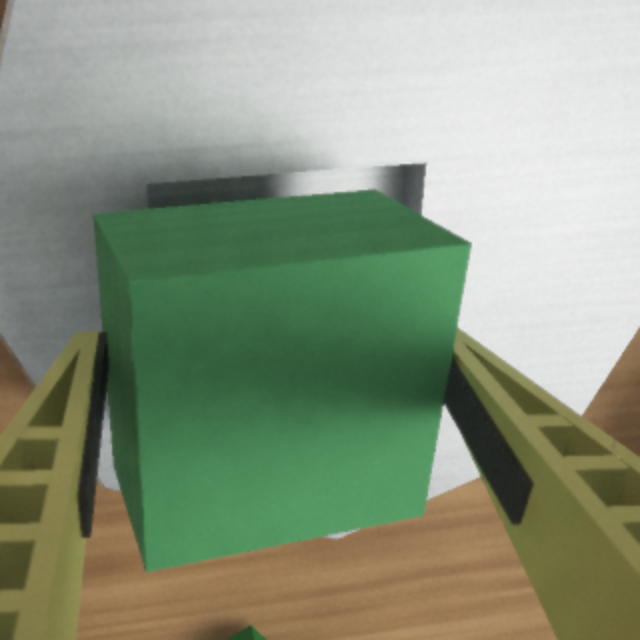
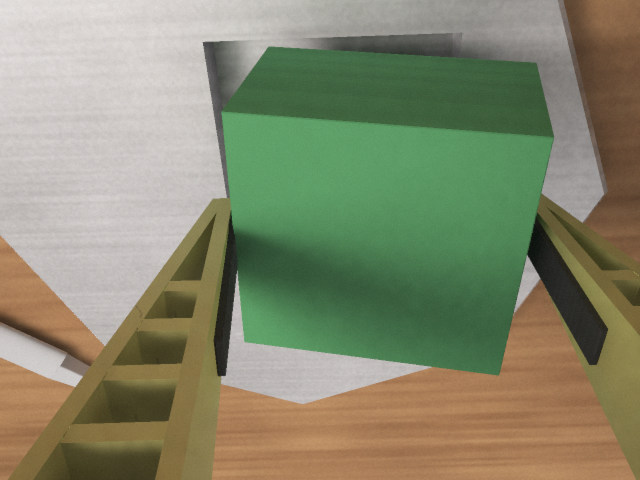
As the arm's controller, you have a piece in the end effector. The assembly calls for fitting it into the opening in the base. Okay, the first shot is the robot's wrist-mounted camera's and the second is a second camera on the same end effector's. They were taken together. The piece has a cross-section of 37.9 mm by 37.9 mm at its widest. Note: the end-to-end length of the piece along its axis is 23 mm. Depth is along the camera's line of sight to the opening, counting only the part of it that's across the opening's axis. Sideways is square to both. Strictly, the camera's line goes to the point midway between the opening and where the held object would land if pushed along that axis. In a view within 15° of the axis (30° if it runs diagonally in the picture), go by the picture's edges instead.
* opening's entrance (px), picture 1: [287, 304]
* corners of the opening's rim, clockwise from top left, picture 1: [146, 183], [426, 162], [404, 405], [166, 429]
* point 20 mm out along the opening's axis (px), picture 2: [335, 220]
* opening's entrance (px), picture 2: [335, 151]
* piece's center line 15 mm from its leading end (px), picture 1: [275, 384]
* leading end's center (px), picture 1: [237, 333]
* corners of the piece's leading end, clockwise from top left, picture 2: [268, 46], [536, 62], [494, 276], [279, 253]
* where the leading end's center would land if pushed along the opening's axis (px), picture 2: [387, 147]
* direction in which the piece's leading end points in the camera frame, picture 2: [0.18, -0.58, 0.80]
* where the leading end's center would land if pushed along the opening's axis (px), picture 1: [229, 313]
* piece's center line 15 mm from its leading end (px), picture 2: [380, 222]
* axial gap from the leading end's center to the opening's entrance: 7.5 mm
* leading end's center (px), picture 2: [390, 170]
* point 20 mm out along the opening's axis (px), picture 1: [321, 364]
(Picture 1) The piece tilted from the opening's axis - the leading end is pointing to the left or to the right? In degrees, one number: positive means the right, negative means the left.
-8
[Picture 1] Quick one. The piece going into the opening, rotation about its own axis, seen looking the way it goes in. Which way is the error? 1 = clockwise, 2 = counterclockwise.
1
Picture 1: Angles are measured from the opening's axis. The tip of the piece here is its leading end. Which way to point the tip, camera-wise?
Away from the camera.
